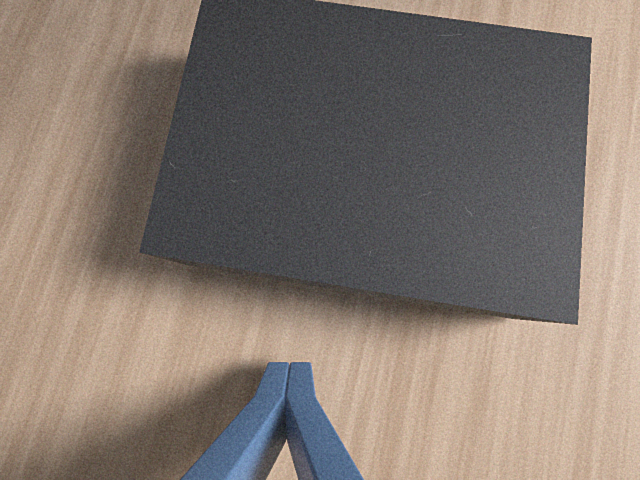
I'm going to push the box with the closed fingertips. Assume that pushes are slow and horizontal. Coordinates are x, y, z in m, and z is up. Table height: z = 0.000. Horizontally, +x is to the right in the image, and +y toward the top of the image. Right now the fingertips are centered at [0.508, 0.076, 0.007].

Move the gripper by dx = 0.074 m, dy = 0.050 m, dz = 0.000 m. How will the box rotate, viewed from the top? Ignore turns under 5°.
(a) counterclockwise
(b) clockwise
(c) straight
a

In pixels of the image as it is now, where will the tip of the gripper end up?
[485, 244]
